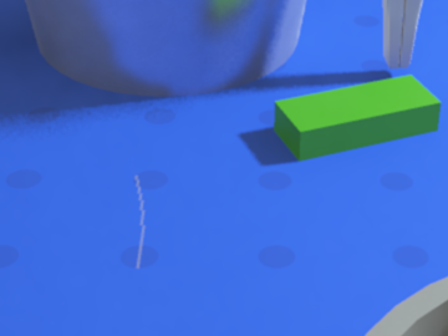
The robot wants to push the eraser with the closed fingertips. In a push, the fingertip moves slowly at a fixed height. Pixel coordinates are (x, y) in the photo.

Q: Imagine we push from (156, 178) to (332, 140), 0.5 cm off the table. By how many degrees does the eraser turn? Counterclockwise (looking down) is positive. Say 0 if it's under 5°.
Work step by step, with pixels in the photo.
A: In the photo, it goes mostly right.
The center of mass is at (357, 116).
The push's line passes below the center of mass.
Pushing right, below the center of mass, turns it counterclockwise.
Answer: 9
